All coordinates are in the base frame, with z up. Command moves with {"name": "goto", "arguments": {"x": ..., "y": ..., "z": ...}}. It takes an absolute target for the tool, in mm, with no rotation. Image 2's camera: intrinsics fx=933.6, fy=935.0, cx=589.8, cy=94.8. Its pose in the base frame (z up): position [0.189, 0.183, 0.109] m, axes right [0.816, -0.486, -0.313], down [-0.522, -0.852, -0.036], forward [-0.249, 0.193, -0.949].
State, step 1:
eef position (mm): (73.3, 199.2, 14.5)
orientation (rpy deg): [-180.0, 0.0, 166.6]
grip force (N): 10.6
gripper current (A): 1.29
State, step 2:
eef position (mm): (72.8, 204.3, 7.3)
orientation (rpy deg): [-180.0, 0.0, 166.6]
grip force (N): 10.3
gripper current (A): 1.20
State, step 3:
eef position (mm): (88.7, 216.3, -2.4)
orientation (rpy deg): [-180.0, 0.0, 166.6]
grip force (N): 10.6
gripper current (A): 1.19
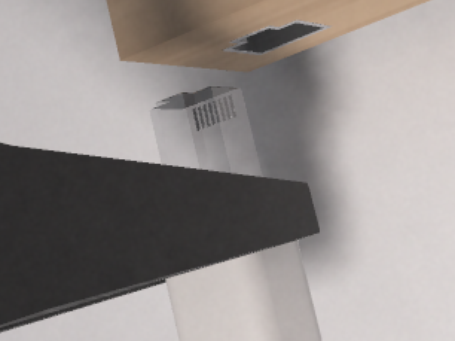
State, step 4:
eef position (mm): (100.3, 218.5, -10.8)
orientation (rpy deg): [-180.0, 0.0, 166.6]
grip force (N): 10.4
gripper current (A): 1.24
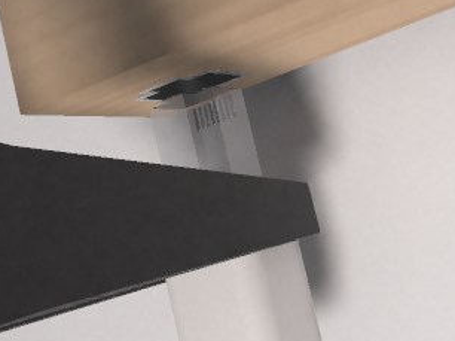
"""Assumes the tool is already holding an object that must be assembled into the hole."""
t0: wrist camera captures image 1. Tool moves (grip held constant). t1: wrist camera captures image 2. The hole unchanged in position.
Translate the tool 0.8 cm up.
{"name": "goto", "arguments": {"x": 100.3, "y": 218.5, "z": -2.8}}

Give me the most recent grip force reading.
10.4 N
